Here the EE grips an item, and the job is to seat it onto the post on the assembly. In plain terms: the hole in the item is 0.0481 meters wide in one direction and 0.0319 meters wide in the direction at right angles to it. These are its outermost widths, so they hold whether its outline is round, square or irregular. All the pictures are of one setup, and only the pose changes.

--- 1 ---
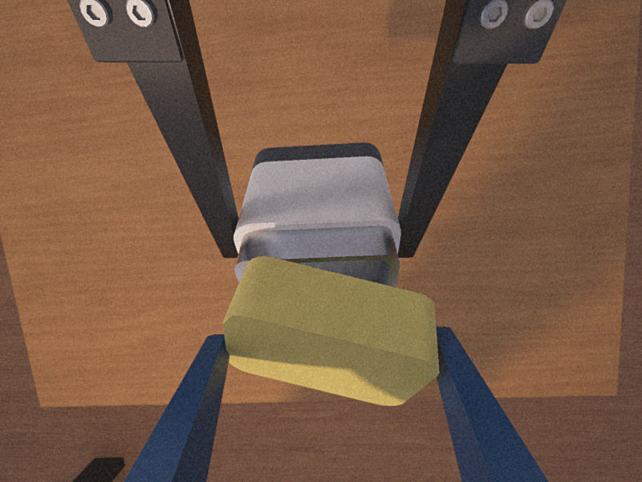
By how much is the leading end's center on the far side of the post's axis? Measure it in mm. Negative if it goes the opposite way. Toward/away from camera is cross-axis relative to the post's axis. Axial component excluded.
-0.4

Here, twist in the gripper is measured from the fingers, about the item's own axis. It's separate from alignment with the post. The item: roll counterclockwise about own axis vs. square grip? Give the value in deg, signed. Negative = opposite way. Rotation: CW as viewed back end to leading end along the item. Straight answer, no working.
-13
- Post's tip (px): (319, 291)
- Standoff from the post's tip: 6.4 mm

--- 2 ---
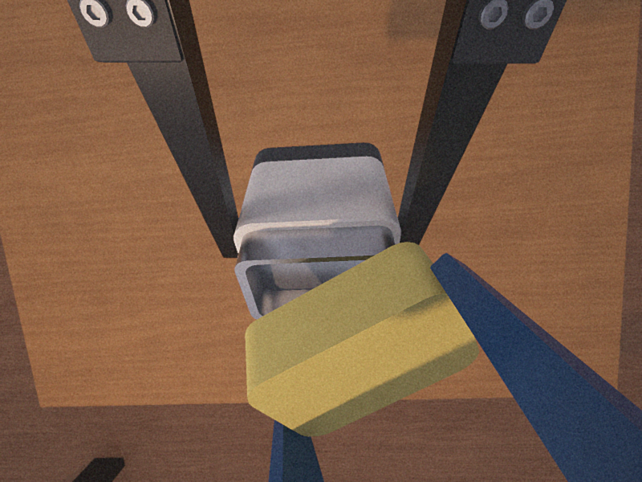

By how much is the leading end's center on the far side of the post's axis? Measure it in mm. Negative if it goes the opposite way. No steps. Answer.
-2.1

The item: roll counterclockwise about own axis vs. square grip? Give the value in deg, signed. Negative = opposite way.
-25
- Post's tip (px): (319, 291)
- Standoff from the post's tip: 11.3 mm

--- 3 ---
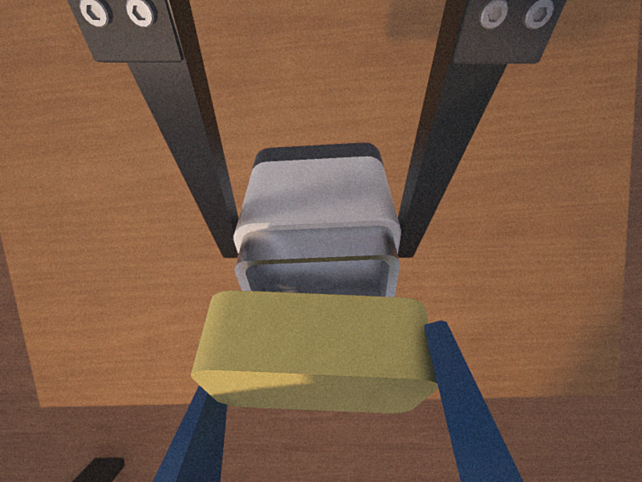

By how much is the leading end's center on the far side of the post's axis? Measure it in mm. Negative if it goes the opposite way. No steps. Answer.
-4.3

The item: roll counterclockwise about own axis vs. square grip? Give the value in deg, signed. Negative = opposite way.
-29
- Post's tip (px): (319, 291)
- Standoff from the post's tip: 14.0 mm

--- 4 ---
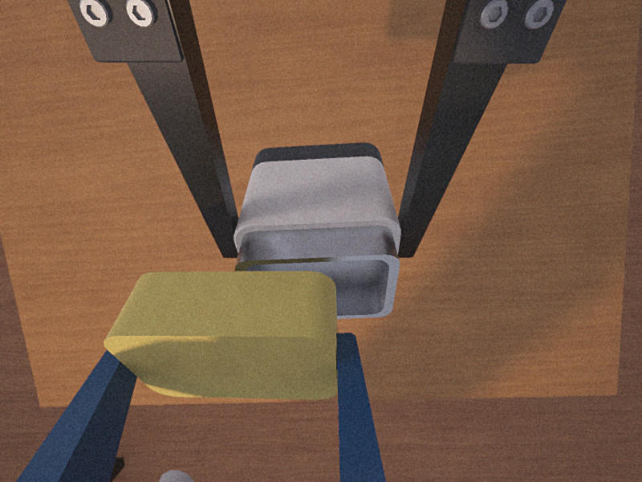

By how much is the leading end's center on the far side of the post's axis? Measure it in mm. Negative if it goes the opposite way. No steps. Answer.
-0.5

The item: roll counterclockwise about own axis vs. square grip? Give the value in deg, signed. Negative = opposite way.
0
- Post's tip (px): (319, 291)
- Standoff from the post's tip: 8.8 mm
